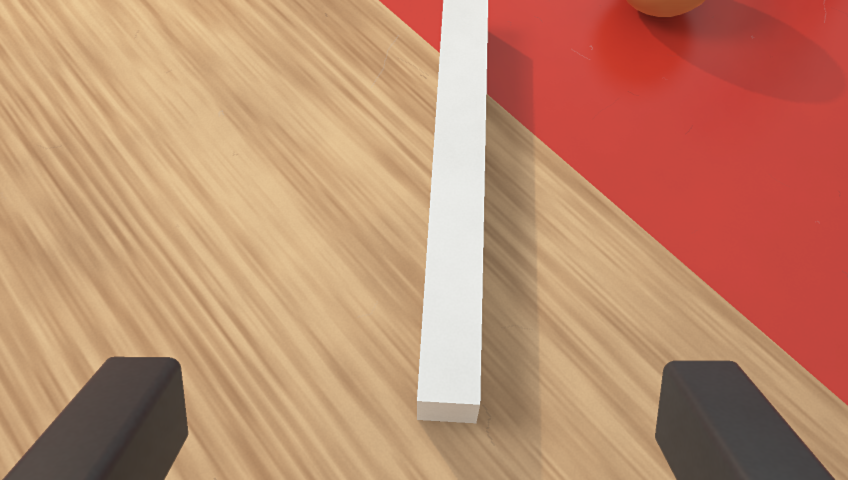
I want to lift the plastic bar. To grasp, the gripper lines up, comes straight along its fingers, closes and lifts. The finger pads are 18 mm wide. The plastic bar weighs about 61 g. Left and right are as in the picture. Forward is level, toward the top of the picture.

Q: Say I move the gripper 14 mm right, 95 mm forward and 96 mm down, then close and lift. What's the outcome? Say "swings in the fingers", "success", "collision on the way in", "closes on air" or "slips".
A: success

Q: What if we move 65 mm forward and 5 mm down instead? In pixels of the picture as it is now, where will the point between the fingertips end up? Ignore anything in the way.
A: (422, 142)

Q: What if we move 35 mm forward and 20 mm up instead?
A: (422, 181)

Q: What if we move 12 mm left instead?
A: (358, 398)

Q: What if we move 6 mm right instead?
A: (454, 398)
